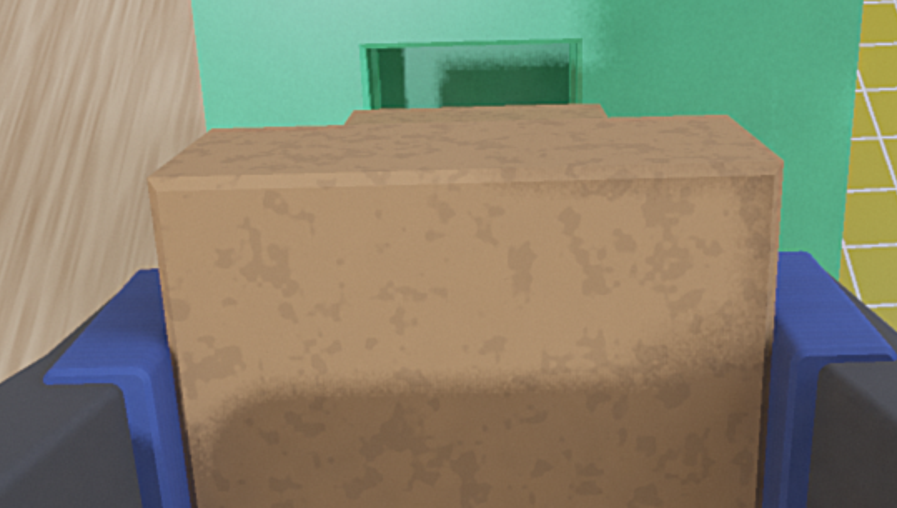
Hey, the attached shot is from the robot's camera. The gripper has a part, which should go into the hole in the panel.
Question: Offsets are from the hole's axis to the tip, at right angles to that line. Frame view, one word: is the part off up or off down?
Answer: down
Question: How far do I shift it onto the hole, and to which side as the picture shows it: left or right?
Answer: 1.5 mm to the left
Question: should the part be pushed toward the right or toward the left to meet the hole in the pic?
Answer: toward the left
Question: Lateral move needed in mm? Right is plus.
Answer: -1.5 mm
